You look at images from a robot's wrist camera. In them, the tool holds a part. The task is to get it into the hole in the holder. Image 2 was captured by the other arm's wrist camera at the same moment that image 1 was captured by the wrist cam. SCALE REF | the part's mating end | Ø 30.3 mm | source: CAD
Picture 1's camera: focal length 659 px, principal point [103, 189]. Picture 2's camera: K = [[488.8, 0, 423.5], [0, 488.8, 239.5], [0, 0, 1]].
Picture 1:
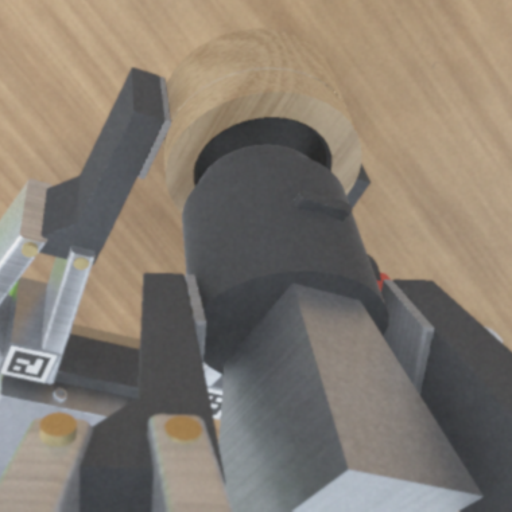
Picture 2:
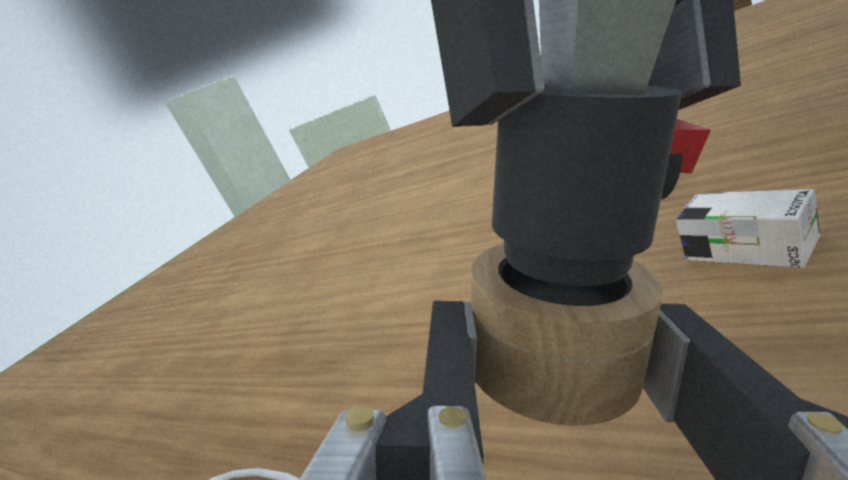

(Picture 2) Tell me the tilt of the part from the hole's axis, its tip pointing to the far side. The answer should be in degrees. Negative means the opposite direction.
0

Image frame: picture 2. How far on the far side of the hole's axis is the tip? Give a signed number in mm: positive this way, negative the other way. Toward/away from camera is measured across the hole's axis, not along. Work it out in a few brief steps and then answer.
Picture 2: tip at [565, 258], hole at [563, 273]
Picture 1: tip at [258, 192], hole at [261, 172]
Let g be the gap along the axis, d the offset away from picture 2's camera, and s the offset to the right in picture 2
s ≈ 0.1 mm
In picture 2 it looks 3.6 mm out along the axis: 0.91 g + 0.42 d = 3.6
In picture 1 it looks -1.8 mm across the axis (right is positive): 0.81 d + 0.59 s = -1.8
Solving: g = 5.0 mm, d = -2.3 mm
So: -2.3

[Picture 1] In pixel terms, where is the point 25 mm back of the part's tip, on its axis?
[275, 273]

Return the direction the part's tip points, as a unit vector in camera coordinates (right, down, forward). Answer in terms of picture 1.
[0.03, -0.67, 0.74]

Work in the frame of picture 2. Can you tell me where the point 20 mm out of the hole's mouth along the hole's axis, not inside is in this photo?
[572, 197]

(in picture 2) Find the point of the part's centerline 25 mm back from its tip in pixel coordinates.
[577, 158]

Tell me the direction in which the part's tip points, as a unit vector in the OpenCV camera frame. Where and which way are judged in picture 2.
[-0.01, 0.93, 0.38]

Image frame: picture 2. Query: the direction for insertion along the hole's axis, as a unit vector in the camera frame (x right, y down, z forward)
[-0.01, 0.93, 0.38]

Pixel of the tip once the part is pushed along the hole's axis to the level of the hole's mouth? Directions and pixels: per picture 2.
[562, 277]

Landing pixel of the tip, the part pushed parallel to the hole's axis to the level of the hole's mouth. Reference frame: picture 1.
[255, 177]

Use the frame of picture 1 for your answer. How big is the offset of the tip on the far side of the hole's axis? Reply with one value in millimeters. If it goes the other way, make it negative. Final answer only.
1.4

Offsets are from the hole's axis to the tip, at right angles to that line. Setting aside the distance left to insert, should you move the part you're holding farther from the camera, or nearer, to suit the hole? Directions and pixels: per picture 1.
Nearer
